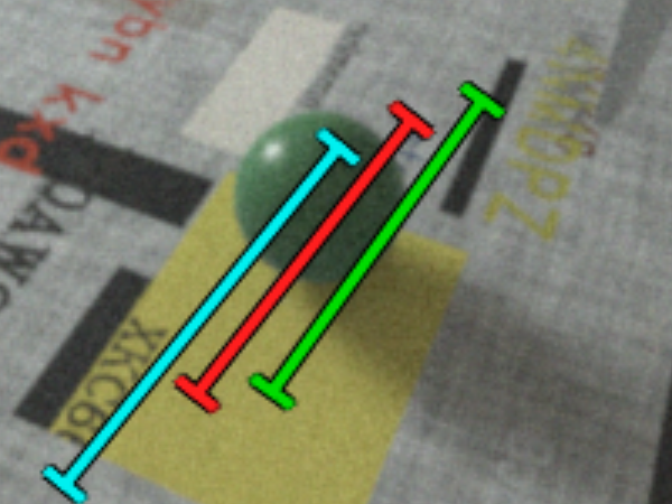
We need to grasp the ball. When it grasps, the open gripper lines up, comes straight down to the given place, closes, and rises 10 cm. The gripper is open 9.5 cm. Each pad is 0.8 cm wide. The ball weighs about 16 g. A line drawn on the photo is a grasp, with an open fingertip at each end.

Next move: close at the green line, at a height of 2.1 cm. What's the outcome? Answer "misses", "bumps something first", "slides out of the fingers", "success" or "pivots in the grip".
slides out of the fingers
